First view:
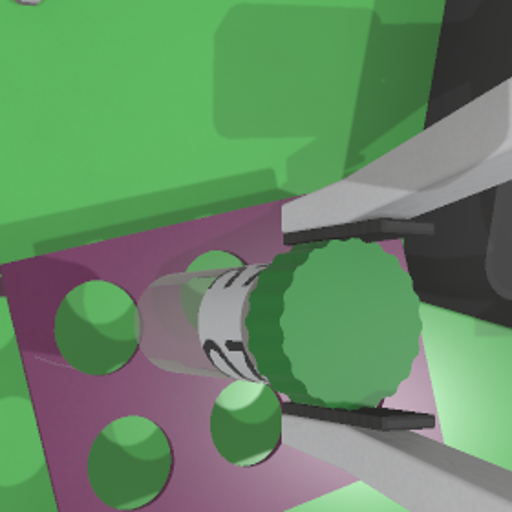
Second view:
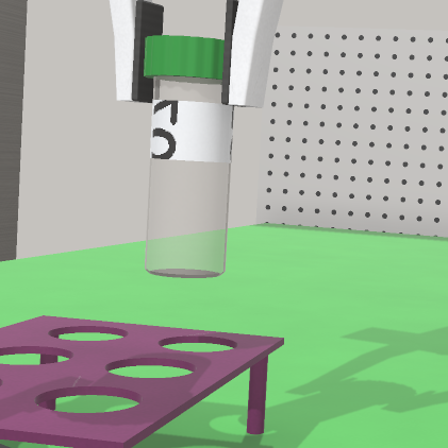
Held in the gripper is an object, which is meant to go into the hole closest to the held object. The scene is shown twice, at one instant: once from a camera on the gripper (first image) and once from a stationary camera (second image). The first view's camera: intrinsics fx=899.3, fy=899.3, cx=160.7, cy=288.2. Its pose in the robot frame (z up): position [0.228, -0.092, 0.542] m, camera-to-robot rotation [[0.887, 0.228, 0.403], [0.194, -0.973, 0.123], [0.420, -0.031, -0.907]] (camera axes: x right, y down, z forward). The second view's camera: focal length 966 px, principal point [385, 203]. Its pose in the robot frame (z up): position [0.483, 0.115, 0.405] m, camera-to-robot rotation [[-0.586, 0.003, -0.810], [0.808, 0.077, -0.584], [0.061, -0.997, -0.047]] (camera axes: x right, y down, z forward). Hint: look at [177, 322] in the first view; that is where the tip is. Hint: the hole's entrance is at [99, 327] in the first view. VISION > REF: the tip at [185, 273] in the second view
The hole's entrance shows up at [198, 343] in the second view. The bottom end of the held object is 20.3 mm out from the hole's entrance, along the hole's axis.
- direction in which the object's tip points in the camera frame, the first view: [-0.42, 0.03, 0.91]
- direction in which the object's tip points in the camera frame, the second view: [-0.06, 1.00, 0.05]
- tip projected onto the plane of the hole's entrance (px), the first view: [139, 322]
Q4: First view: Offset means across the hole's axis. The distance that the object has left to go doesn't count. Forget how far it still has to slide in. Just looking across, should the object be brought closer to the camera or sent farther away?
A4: closer
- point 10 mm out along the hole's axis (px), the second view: [200, 307]
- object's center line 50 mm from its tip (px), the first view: [313, 323]
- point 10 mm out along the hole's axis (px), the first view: [116, 328]
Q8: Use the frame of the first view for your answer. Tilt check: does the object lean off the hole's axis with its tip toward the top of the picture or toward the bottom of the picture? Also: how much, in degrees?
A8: 0.0 deg
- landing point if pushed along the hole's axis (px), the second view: [181, 349]
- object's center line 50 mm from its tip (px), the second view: [194, 82]
